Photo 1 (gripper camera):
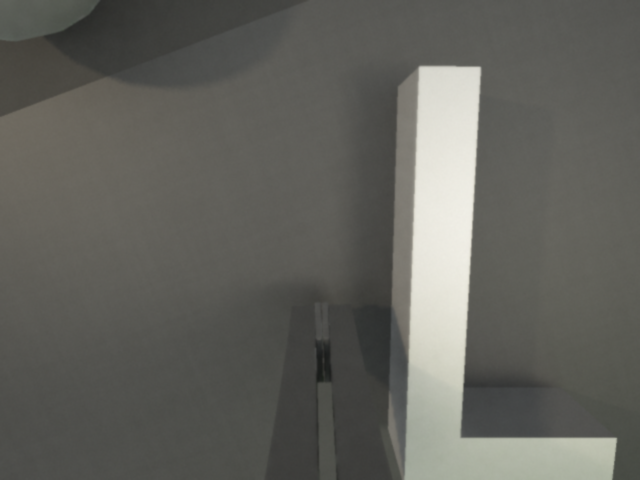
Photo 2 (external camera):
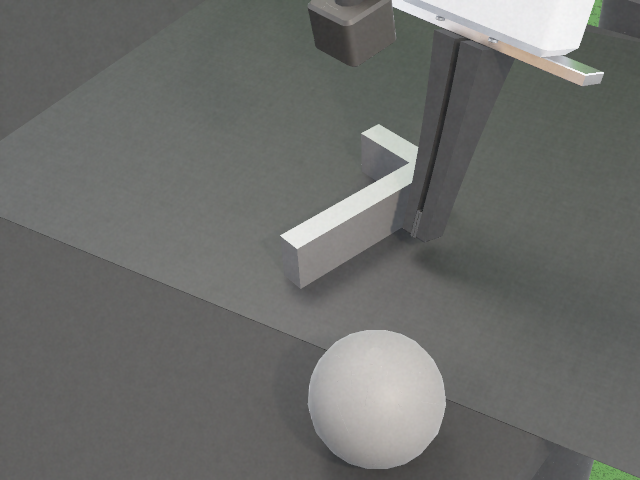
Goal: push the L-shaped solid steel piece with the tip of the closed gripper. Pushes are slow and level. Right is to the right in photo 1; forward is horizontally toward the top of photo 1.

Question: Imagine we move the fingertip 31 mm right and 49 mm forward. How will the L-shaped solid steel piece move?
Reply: It slides, and turns clockwise by about 15° (seen from above).
